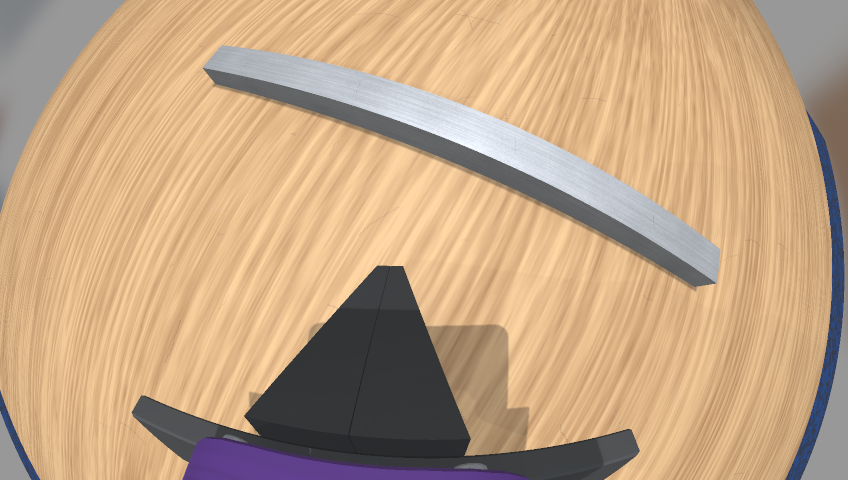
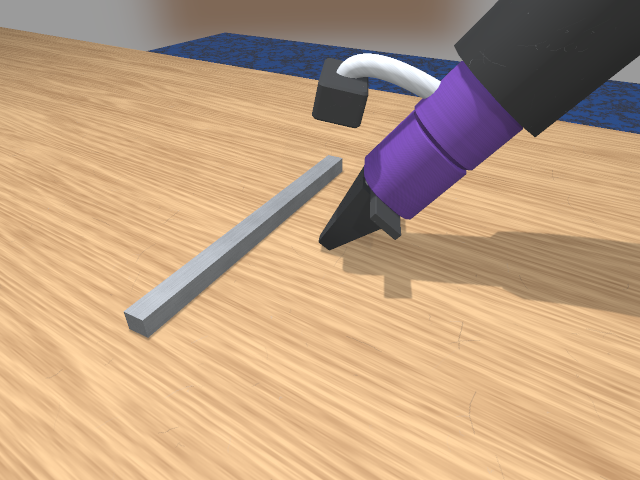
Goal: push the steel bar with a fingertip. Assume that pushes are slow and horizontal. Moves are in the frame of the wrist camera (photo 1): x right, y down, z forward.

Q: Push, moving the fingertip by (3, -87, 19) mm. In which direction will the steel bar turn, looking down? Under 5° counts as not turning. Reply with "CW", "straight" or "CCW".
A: CW
